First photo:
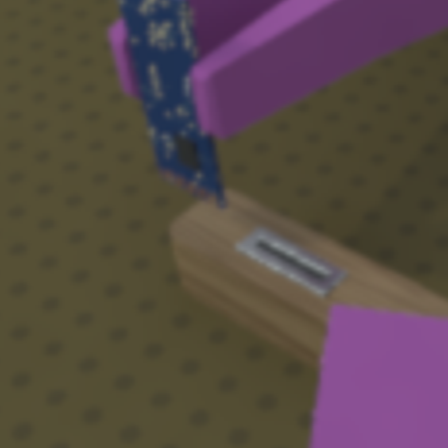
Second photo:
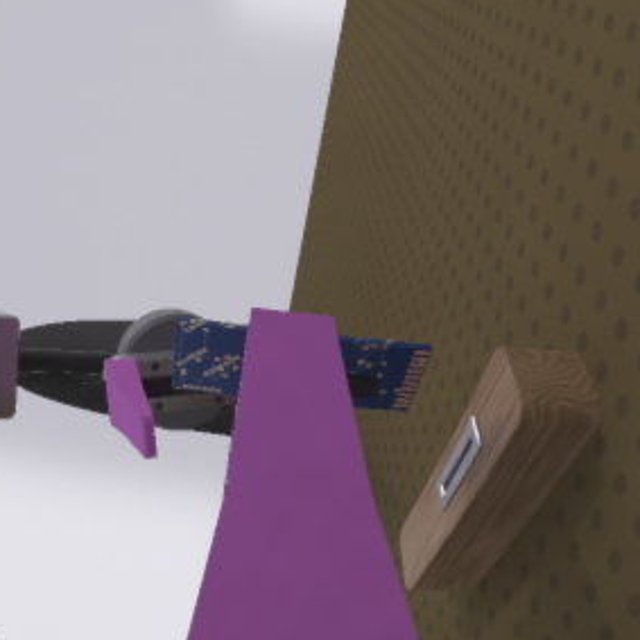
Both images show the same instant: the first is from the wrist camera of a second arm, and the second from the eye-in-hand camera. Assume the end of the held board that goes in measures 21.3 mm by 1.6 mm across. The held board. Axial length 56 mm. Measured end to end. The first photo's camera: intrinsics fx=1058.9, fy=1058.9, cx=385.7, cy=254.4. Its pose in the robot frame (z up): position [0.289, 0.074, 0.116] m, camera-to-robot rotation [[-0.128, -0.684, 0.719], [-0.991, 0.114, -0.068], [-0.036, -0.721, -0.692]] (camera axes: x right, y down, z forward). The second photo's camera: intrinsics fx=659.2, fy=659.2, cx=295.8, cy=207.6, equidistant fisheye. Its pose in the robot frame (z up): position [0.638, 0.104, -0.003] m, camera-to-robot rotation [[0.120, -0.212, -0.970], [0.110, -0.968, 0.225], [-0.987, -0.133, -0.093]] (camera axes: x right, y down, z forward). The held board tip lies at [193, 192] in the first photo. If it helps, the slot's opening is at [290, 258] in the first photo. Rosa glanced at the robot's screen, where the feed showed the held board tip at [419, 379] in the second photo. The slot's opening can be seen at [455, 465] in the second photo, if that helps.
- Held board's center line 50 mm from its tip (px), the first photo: [154, 11]
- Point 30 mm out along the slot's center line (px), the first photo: [277, 163]
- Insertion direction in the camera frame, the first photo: [0.04, 0.72, 0.69]
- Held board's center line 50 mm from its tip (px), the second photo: [202, 357]
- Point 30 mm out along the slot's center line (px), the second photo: [340, 459]
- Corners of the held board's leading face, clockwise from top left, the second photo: [432, 344], [433, 349], [407, 411], [406, 406]
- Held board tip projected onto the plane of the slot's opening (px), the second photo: [481, 383]
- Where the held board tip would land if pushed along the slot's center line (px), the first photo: [203, 239]
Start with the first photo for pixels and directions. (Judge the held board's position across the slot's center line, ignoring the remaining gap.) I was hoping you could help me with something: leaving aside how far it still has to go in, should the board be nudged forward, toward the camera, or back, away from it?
forward
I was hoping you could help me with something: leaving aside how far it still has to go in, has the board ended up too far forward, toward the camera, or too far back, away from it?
back
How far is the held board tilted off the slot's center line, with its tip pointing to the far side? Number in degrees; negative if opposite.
0
